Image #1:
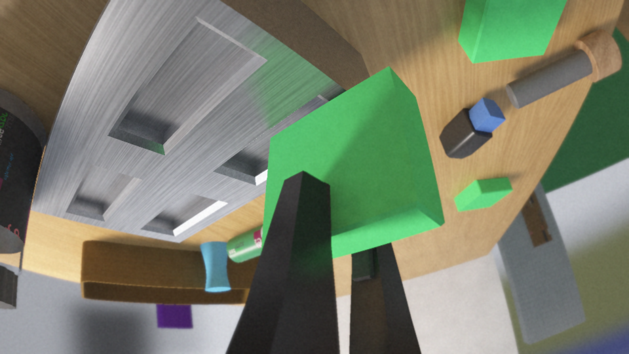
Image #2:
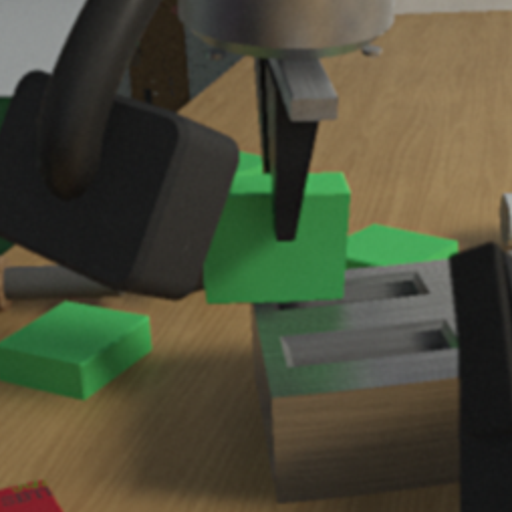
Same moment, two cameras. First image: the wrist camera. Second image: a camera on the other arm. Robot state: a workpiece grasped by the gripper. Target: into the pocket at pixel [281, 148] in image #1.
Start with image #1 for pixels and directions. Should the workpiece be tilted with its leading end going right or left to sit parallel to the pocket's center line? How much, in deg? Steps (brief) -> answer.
Leading end at (338, 115)
30 mm back along its center line: (344, 218)
If it were straight, that would be at (365, 220)
The difference has a component of 21.3 px left
At about 4.51 px/mm, that's 21.3 / 4.51 = 4.7 mm
Its back end leans asin(4.7 / 30) = 9° that way, so its leading end points right
Answer: left, 9°

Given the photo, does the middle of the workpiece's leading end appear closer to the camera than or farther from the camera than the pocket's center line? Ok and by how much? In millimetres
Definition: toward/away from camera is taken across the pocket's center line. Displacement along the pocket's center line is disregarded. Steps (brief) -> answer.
Image #1: leading end at (338, 115), pocket at (281, 148)
Image #2: leading end at (272, 292), pocket at (348, 290)
Let g be the gap along the axis, d the offset away from image #1's camera, and s the offset to the right in image #1
s ≈ 17.8 mm
In image #1 it looks -6.6 mm out along the axis: 0.84 g + 0.54 d - 0.06 s = -6.6
In image #2 it looks -22.2 mm across the axis (right is positive): 0.45 d - 0.89 s = -22.2
Solving: g = 2.5 mm, d = -14.1 mm
Answer: closer, 14.1 mm

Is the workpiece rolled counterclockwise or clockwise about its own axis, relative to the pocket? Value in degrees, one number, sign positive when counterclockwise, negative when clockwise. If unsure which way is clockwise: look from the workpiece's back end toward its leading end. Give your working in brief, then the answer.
Across its leading end, its midline runs from (288, 144) to (400, 81)
Matched to the pocket, that would run from (287, 144) to (400, 82)
So it's rolled about 1° counterclockwise
Answer: 1

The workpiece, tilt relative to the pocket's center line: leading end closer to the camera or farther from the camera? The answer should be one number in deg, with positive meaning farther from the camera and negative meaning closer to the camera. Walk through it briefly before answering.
If it were straight, the workpiece would be seen about 53° from end-on
It's seen about 47° from end-on
Its back end leans 53 - 47 = 6° closer to the camera, so its leading end points farther from the camera
Answer: 6

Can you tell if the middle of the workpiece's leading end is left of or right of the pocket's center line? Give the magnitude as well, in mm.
right, 17.8 mm

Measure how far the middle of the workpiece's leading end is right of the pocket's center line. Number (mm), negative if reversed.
17.8
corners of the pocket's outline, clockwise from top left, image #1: (221, 170), (318, 101), (351, 123), (255, 182)
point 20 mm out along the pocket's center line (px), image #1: (290, 207)
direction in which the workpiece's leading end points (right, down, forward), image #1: [0.00, -0.85, 0.53]
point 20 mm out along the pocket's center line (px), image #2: (345, 227)
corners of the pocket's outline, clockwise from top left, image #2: (275, 287), (411, 273), (422, 292), (280, 307)
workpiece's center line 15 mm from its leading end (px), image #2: (274, 248)
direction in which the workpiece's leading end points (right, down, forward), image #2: [0.01, 0.95, 0.32]
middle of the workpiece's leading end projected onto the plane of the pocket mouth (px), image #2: (272, 299)
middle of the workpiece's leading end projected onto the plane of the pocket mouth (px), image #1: (337, 108)

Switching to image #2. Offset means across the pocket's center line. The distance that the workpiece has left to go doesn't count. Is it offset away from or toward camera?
Toward

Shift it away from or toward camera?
Away

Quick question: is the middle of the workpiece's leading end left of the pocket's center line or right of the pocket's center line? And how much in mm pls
left, 22.4 mm
